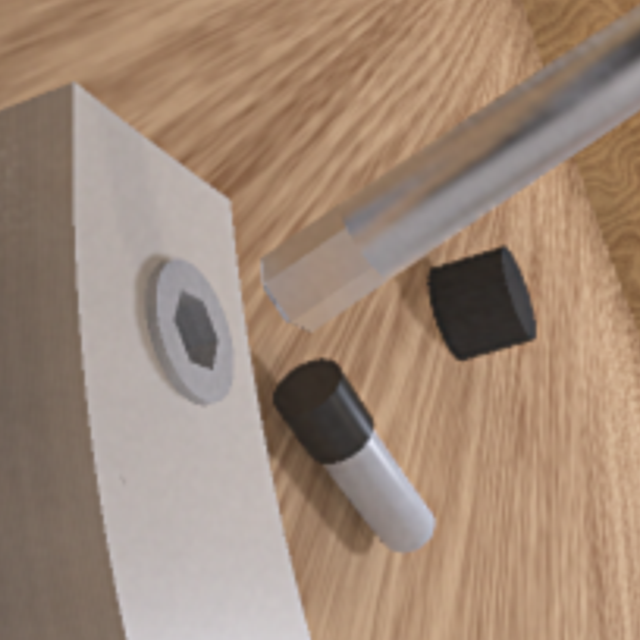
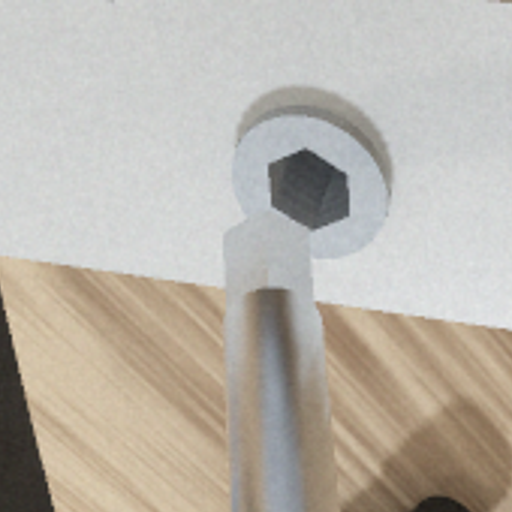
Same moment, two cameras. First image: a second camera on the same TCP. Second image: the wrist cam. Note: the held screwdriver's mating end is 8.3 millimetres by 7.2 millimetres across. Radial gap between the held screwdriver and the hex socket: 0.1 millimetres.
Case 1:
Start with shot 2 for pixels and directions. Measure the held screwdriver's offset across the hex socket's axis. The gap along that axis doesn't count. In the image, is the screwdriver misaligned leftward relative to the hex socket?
Yes
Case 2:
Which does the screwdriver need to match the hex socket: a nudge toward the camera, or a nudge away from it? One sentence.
It needs a nudge away from the camera.
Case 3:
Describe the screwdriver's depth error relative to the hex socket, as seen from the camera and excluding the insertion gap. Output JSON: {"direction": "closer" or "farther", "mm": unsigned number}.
{"direction": "closer", "mm": 3}
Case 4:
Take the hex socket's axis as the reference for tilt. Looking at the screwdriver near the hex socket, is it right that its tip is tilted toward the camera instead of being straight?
No
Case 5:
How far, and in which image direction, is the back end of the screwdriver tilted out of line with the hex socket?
15.9° to the right
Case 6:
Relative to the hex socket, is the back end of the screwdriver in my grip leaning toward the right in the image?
Yes
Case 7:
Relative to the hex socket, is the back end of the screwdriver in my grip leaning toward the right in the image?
Yes
